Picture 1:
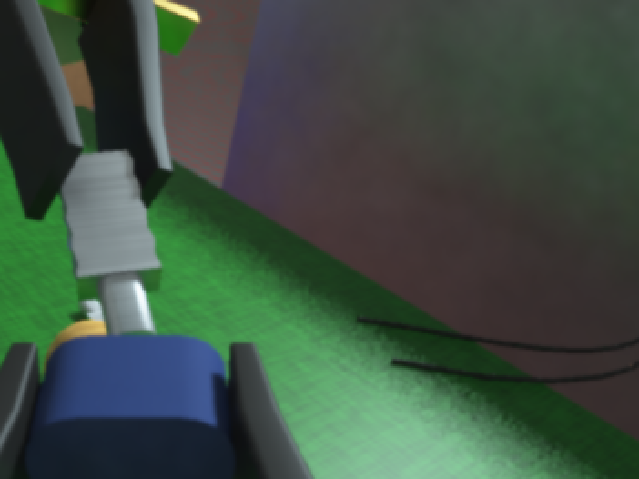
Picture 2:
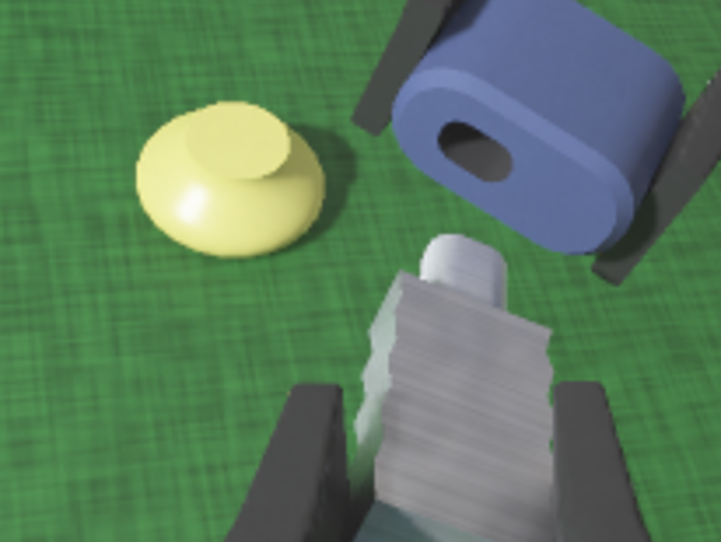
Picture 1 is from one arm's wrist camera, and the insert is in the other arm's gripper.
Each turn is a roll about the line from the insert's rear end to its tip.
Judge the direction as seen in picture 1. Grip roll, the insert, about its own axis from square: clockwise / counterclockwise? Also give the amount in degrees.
25 degrees counterclockwise
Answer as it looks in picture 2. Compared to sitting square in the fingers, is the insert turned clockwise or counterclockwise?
clockwise
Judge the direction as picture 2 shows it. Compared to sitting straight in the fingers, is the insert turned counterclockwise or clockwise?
clockwise
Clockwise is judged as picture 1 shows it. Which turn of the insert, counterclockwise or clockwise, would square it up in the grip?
clockwise
